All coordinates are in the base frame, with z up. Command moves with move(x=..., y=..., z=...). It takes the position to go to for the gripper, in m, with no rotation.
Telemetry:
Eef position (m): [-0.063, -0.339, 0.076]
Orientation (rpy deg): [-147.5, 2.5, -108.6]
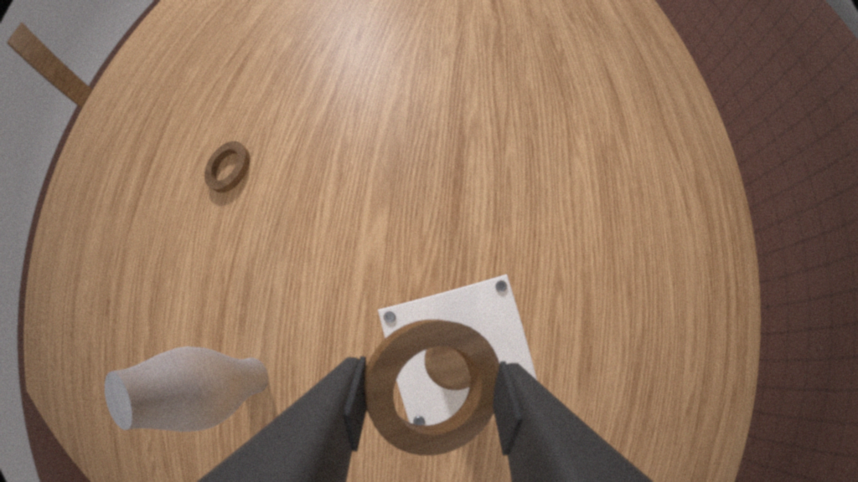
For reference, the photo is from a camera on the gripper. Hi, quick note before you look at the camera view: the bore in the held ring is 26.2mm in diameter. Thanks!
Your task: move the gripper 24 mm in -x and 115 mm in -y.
move(x=-0.087, y=-0.454, z=0.076)
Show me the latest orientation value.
[-147.5, 2.5, -108.6]
